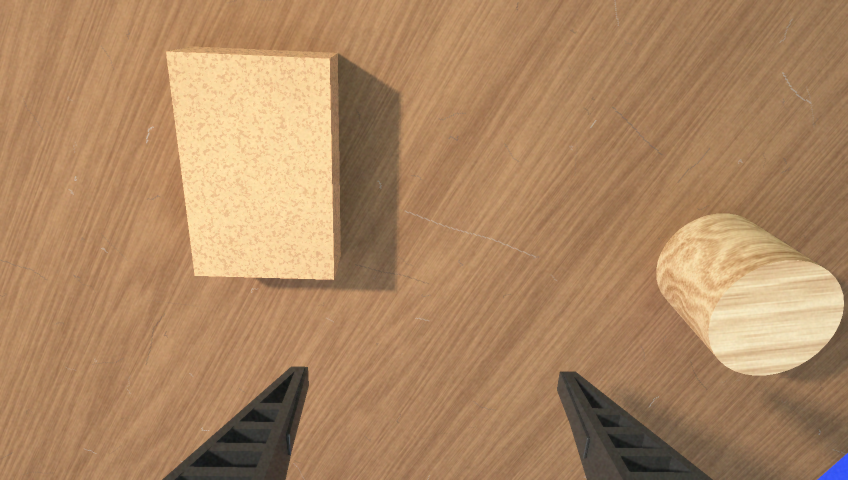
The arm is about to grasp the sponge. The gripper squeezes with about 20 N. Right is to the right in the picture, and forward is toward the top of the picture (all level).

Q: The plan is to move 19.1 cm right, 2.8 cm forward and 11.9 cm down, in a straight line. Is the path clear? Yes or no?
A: Yes

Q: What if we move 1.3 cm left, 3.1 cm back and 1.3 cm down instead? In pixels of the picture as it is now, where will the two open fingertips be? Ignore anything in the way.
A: (281, 431) and (498, 434)

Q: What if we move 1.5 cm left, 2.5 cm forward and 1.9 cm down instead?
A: (257, 265) and (497, 271)
